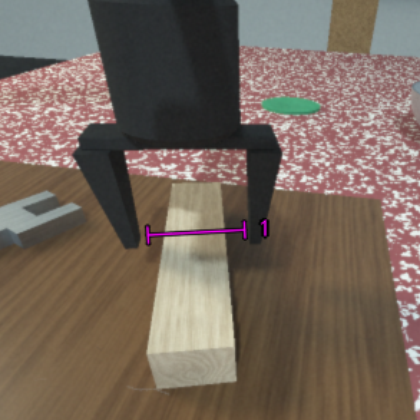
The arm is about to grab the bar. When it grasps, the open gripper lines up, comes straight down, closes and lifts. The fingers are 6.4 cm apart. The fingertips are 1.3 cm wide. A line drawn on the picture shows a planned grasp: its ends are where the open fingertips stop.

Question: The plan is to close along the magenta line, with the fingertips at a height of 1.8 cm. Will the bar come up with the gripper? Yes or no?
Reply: Yes
